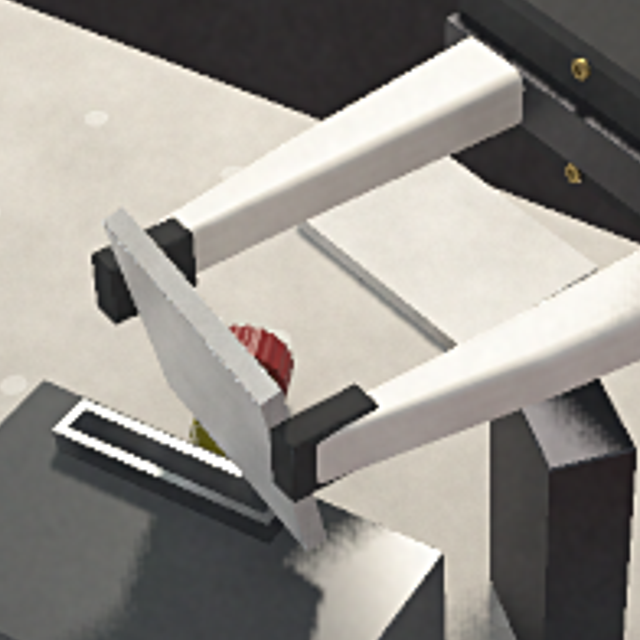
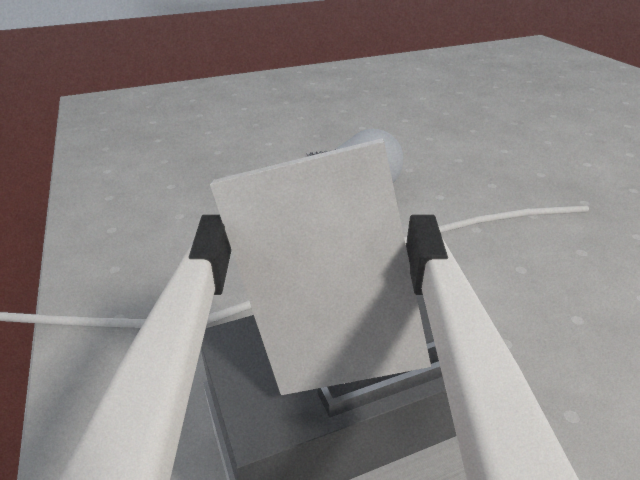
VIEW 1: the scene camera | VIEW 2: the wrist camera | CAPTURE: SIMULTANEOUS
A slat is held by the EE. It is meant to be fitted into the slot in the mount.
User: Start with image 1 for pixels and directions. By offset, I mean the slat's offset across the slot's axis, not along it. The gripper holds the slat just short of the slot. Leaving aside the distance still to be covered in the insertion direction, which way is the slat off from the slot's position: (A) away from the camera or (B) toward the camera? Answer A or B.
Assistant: B
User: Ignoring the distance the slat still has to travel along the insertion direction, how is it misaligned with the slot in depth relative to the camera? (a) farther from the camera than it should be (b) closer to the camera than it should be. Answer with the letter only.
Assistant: b
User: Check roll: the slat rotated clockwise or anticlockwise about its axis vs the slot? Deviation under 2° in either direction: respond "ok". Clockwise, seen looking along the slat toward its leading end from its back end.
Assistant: Clockwise
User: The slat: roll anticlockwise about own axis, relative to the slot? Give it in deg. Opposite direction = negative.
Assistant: -22
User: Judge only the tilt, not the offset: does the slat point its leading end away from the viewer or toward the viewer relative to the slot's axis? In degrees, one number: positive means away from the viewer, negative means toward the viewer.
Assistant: 19
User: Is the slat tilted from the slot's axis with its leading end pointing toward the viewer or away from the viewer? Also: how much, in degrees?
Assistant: Away, 19°
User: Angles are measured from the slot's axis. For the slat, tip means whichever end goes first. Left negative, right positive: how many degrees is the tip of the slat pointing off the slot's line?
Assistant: 6°
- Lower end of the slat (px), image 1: (246, 461)
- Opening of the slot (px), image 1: (172, 459)
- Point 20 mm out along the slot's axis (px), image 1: (164, 398)
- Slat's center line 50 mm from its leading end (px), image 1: (211, 365)
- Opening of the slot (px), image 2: (396, 367)
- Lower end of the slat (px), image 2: (354, 377)
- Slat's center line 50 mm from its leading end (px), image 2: (319, 246)
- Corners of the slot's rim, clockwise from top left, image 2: (325, 383), (453, 340), (463, 352), (332, 398)
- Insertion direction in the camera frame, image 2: [0.02, 0.81, 0.58]
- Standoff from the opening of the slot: 6.8 mm
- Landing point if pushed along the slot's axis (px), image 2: (354, 389)
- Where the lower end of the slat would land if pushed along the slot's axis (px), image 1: (248, 481)
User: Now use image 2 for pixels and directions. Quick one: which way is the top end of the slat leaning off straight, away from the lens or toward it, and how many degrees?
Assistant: Away from the lens, 13°
